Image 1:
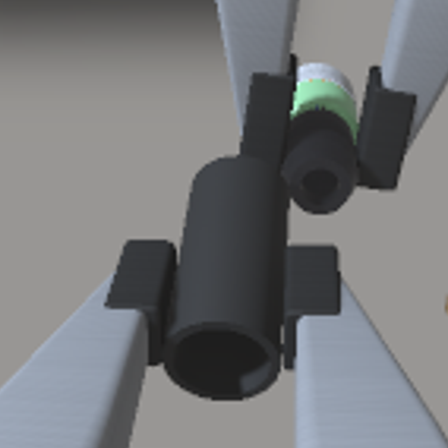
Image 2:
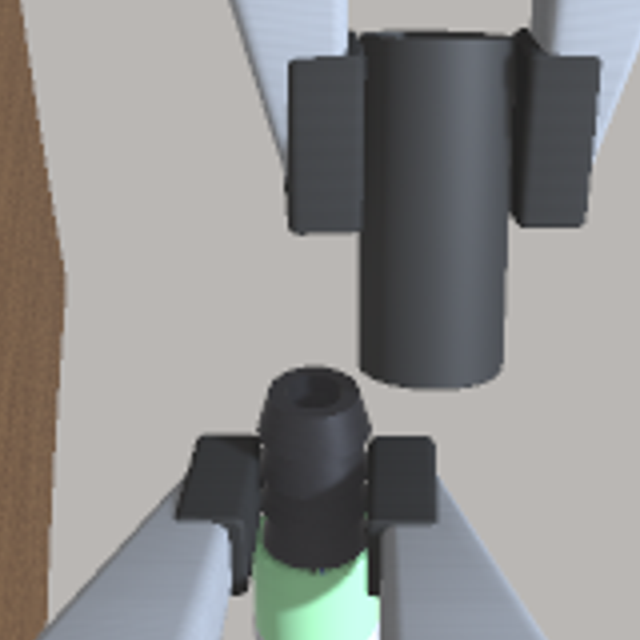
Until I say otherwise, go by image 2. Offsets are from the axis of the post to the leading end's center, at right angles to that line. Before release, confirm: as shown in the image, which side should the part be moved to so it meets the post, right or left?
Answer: Left

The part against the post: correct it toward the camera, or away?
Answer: toward the camera

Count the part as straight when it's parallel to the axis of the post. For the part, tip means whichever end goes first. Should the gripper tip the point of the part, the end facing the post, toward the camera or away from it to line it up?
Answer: Away from it
